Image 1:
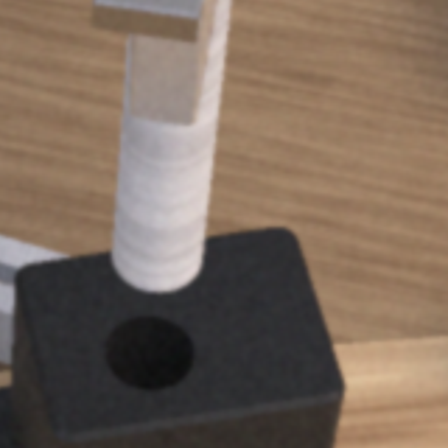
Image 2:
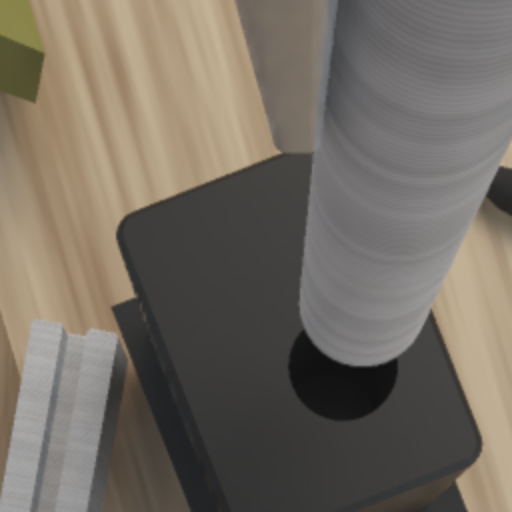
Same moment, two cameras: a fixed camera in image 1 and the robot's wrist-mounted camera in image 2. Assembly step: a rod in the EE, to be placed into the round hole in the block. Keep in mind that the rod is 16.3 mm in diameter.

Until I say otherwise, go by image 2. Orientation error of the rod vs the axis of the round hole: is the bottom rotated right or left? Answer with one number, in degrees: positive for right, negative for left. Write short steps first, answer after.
Bottom at [361, 307]
50 mm back along its center line: [417, 109]
If it were straight, that would be at [419, 107]
The difference has a component of 1.7 px left
At about 12.13 px/mm, that's 1.7 / 12.13 = 0.1 mm
Its rear end leans asin(0.1 / 50) = 0° that way
=> 0

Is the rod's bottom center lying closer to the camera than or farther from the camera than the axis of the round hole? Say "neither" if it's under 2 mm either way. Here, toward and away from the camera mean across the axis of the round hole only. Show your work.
Image 2: bottom at [361, 307], round hole at [343, 366]
Image 1: bottom at [156, 262], round hole at [149, 352]
Let g be the gap along the axis, d the offset away from image 2's camera, and s the offset to the right in image 2
s ≈ 0.2 mm
In image 2 it looks 7.7 mm out along the axis: 0.27 g + 0.96 d = 7.7
In image 1 it looks 16.6 mm out along the axis: 0.57 g - 0.28 d - 0.77 s = 16.6
Solving: g = 29.3 mm, d = -0.2 mm
=> neither
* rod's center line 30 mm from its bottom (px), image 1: [165, 160]
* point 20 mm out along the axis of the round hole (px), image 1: [155, 291]
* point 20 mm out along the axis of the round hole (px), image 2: [354, 326]
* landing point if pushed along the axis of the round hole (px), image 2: [344, 368]
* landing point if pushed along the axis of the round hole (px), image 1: [147, 353]

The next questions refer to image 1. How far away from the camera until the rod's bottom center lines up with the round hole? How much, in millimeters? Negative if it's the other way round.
+0.1
